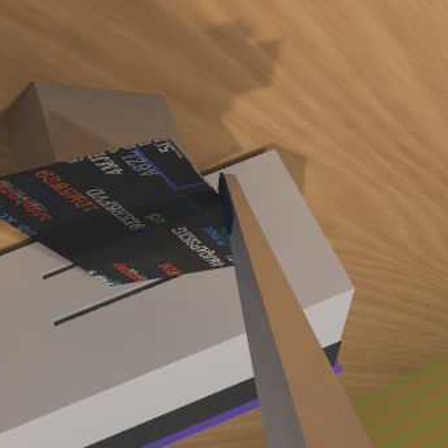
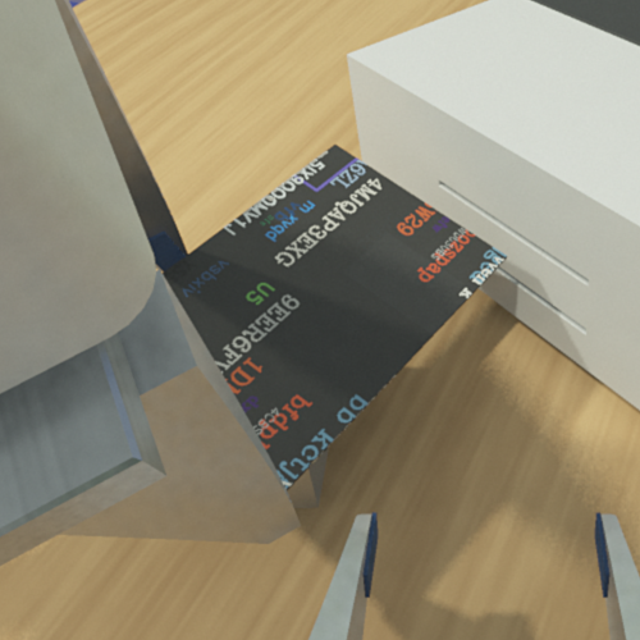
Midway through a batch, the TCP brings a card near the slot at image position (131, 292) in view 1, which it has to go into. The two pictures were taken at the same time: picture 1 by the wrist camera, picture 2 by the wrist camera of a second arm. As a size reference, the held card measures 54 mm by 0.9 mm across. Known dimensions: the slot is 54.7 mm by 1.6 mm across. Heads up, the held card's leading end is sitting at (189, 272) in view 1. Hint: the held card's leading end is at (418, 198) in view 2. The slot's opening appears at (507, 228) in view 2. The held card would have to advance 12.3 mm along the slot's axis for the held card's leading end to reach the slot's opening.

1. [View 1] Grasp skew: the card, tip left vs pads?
No

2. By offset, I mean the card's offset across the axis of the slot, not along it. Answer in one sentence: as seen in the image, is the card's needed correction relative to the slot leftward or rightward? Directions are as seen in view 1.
Its needed correction is leftward.

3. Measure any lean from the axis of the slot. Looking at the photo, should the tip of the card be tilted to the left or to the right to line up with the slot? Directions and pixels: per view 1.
To the left.

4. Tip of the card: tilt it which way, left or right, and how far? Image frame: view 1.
15° to the left

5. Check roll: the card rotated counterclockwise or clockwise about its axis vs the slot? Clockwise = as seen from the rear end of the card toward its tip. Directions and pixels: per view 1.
Clockwise

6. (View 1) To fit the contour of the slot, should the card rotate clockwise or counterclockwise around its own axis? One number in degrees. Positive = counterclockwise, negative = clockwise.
17
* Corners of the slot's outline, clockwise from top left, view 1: (55, 319), (205, 259), (207, 264), (56, 325)
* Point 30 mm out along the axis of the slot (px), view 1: (116, 259)
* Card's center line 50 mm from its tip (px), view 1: (122, 218)
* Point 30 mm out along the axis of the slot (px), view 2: (410, 283)
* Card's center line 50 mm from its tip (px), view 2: (278, 323)
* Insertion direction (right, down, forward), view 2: [0.76, -0.42, 0.49]
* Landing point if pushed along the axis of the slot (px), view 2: (457, 179)
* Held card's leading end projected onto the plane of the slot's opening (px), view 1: (192, 285)
